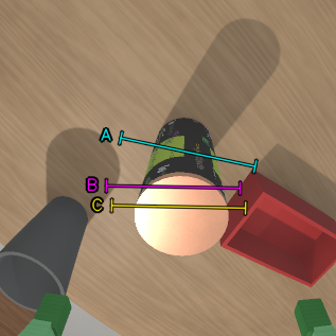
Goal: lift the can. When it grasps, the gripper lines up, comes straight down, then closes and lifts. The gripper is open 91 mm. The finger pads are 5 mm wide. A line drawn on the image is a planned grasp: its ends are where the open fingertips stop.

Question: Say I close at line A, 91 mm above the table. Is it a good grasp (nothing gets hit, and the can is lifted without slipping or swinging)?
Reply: No
